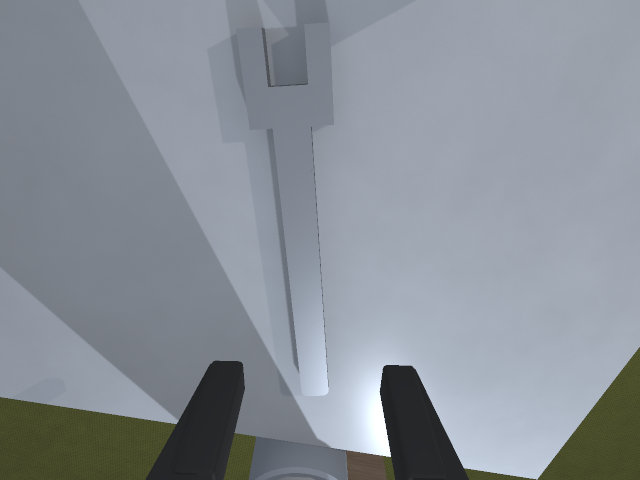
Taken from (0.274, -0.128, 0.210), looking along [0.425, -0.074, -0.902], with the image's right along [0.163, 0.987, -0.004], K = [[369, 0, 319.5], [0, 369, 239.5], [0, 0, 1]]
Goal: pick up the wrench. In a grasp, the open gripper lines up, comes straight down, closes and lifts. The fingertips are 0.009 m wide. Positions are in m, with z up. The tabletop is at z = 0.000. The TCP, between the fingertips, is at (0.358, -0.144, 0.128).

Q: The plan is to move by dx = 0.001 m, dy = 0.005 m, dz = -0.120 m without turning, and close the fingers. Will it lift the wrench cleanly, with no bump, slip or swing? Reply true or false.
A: false
